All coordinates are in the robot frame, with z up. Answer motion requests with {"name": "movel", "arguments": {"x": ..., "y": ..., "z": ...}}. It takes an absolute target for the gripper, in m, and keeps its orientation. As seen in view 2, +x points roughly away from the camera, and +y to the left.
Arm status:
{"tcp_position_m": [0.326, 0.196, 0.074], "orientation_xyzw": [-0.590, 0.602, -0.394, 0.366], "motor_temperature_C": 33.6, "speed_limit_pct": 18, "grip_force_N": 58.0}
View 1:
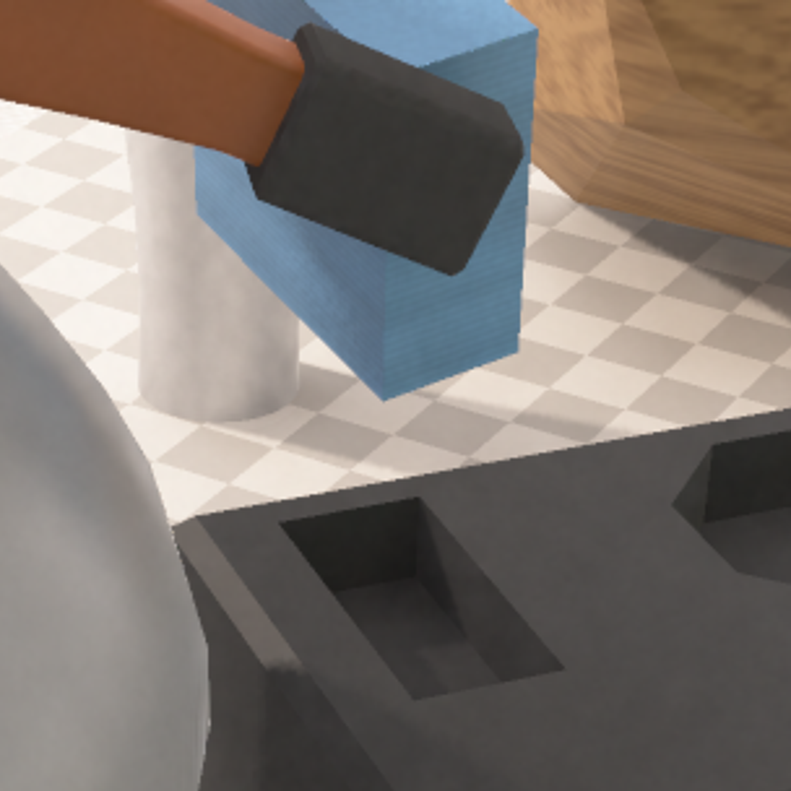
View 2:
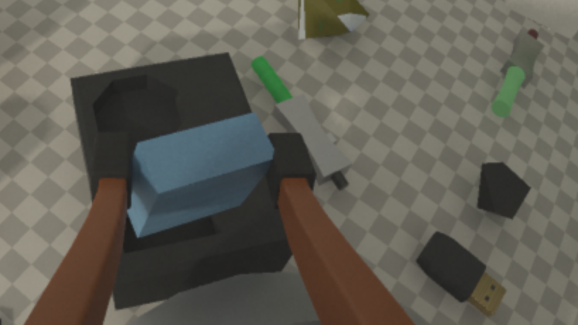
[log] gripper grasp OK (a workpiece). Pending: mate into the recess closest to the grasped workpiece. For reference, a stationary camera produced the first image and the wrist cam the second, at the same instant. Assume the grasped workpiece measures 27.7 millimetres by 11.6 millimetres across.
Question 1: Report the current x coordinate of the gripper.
0.326 m
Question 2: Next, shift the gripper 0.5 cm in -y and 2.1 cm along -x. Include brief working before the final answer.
Now at [0.326, 0.196, 0.074]
Move by [-0.021, -0.005, 0.000]
x: 0.326 - 0.021 = 0.305
y: 0.196 - 0.005 = 0.191
z: 0.074 + 0.000 = 0.074
Answer: {"name": "movel", "arguments": {"x": 0.305, "y": 0.191, "z": 0.074}}
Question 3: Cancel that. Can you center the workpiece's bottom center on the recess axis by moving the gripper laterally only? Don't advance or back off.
{"name": "movel", "arguments": {"x": 0.333, "y": 0.198, "z": 0.074}}
